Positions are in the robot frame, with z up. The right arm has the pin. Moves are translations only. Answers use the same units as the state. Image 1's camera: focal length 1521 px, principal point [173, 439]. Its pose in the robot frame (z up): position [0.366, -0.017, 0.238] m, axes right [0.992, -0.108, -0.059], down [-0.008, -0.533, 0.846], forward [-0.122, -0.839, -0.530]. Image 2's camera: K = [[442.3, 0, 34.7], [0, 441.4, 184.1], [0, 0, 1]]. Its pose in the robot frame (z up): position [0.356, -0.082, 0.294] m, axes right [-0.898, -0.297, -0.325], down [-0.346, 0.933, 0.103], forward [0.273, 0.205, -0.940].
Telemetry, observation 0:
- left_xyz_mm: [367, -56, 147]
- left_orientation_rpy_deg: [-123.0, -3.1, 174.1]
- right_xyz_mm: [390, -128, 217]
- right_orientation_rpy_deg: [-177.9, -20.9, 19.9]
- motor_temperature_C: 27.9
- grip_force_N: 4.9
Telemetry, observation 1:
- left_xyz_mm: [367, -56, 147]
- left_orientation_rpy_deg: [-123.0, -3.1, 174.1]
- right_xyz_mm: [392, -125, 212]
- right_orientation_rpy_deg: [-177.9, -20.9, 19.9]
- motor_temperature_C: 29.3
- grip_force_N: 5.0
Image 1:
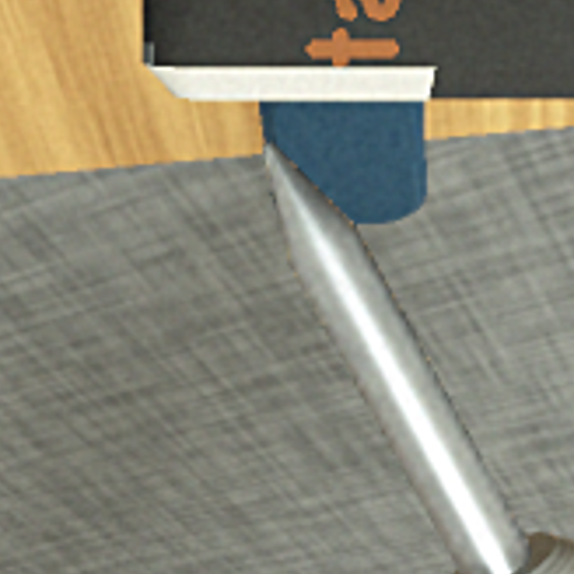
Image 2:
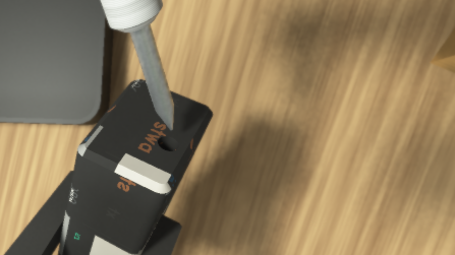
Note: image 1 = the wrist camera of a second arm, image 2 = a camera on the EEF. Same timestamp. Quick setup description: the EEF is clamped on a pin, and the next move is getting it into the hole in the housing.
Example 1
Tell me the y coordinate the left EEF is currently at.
-56 mm
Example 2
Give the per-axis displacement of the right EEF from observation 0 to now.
[2, 3, -5]
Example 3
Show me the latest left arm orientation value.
[-123.0, -3.1, 174.1]
